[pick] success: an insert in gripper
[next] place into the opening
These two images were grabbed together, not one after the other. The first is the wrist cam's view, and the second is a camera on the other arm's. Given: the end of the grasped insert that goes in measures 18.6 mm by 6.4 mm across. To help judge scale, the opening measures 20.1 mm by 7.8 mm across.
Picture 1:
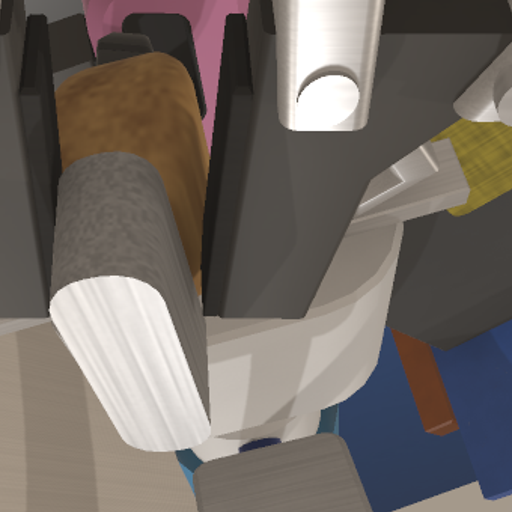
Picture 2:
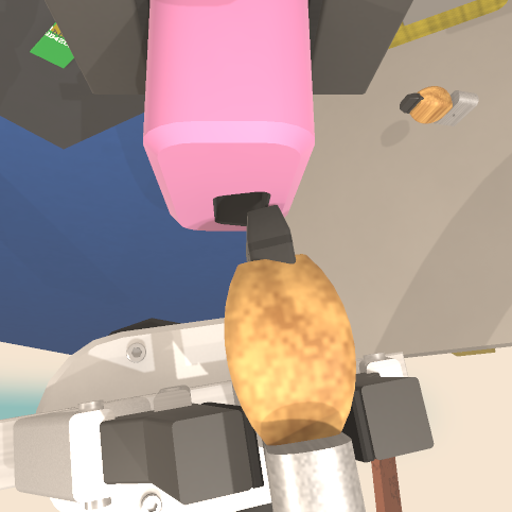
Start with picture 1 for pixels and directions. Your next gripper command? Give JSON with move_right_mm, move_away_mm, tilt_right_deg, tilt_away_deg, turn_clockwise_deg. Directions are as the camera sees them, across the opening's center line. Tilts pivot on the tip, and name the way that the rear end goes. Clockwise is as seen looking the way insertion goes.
{"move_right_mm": 3.4, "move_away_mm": 2.2, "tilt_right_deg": 9, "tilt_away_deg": 0, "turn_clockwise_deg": 1}
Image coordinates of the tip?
(140, 75)
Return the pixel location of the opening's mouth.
(168, 78)
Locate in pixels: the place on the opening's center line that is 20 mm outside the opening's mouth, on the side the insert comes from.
(195, 181)
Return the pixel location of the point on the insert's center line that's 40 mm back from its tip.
(140, 319)
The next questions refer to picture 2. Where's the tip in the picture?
(261, 218)
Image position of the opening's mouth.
(240, 211)
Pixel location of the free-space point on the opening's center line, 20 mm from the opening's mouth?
(241, 340)
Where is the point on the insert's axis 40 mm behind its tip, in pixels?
(308, 488)
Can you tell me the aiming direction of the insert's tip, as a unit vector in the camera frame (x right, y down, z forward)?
[-0.15, -0.94, 0.29]
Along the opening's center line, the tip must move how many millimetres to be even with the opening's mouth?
0.5 mm
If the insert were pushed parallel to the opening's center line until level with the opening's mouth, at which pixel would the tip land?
(261, 214)
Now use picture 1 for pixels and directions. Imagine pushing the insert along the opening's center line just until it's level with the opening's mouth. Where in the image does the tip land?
(140, 72)
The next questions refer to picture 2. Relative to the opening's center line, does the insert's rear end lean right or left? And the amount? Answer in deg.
right, 9°
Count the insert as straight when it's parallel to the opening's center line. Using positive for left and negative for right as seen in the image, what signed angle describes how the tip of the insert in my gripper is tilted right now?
9°
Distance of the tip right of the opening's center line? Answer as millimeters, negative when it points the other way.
3.3
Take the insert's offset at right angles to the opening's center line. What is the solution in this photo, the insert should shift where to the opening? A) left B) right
A
